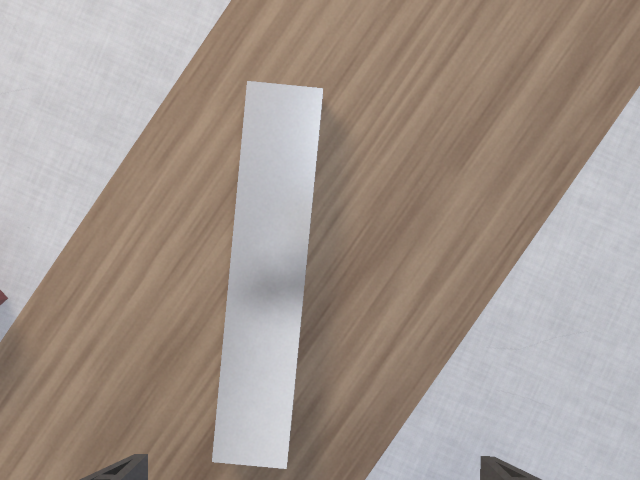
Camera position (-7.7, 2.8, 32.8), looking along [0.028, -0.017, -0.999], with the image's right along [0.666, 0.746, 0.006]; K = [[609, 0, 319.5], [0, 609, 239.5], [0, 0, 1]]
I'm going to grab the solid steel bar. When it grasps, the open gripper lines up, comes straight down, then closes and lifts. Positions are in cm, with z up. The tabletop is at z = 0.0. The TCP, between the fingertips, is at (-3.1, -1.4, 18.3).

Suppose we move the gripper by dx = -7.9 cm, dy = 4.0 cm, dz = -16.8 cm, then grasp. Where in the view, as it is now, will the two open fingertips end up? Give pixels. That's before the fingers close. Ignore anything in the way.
(193, 174) and (350, 175)

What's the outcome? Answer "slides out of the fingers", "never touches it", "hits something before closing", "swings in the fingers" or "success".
swings in the fingers
